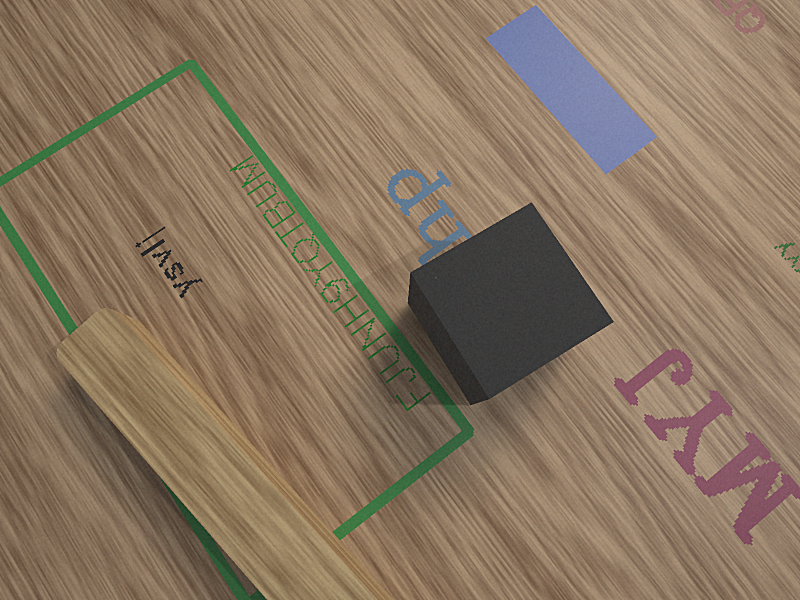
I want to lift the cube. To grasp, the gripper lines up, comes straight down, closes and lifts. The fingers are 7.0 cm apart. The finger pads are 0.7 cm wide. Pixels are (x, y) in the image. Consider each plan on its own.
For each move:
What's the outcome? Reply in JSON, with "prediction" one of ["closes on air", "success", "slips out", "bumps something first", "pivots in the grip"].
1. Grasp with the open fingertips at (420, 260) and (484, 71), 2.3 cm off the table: {"prediction": "bumps something first"}
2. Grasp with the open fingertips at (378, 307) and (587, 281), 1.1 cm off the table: {"prediction": "success"}
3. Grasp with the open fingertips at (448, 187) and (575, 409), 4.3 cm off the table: {"prediction": "closes on air"}
